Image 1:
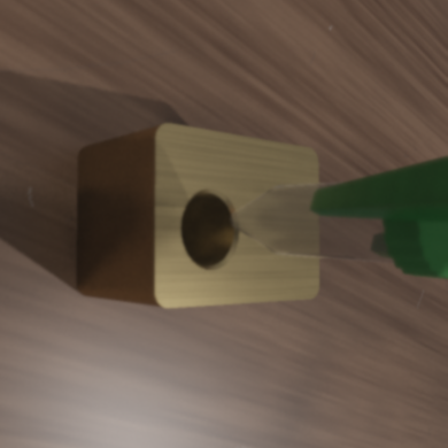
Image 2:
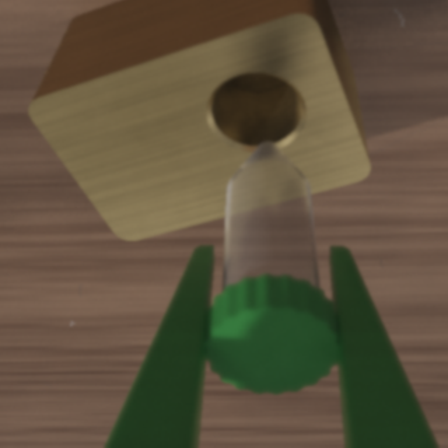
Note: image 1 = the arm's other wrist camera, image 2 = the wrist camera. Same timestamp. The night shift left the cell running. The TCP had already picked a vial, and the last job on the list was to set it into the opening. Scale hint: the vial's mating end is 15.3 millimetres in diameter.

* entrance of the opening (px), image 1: [211, 229]
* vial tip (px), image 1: [236, 219]
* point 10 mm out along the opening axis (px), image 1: [241, 228]
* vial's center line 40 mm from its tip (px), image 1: [399, 221]
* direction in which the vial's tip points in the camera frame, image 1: [-0.51, -0.02, 0.86]
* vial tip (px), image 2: [267, 149]
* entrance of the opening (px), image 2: [256, 114]
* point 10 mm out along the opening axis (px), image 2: [255, 143]
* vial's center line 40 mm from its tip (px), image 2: [271, 305]
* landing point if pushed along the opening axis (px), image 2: [268, 119]
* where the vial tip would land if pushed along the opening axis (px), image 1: [206, 221]

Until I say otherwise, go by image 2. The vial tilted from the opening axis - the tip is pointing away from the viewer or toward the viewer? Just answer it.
away

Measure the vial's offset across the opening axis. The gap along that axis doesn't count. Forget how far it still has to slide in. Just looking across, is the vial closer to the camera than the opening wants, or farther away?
farther away

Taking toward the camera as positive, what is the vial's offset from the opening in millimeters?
-1.3 mm

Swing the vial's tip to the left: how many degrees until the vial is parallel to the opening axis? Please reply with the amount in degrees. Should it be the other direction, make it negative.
-1

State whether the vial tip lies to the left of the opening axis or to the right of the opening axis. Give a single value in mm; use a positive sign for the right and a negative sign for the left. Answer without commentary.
2.5

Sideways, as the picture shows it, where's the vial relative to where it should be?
Too far right

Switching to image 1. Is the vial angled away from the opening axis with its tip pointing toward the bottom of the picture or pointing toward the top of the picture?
up

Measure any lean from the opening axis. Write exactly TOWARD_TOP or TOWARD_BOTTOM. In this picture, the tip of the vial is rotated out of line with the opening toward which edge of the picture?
TOWARD_TOP
